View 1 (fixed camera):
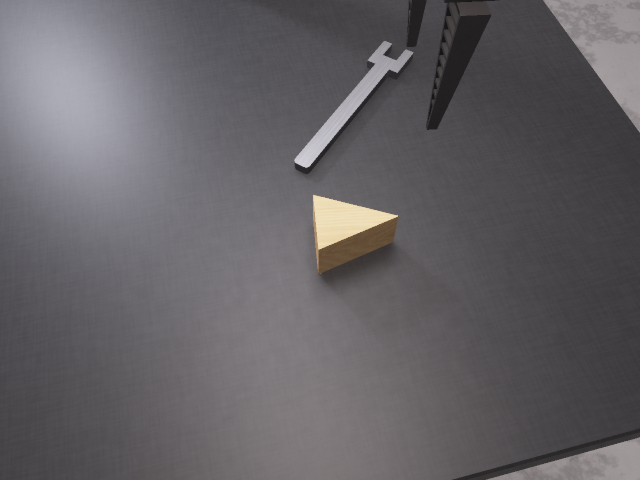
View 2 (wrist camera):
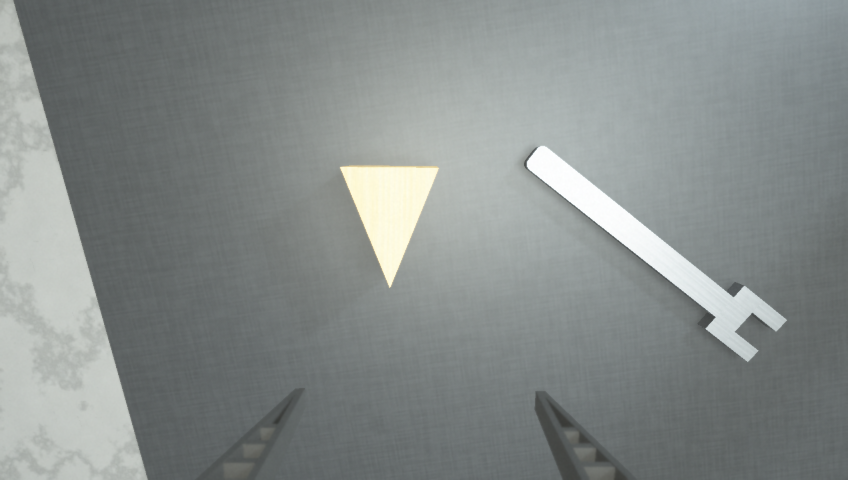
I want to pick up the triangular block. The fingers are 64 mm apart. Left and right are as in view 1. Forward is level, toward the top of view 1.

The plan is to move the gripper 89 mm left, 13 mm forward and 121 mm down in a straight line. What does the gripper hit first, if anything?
Nothing
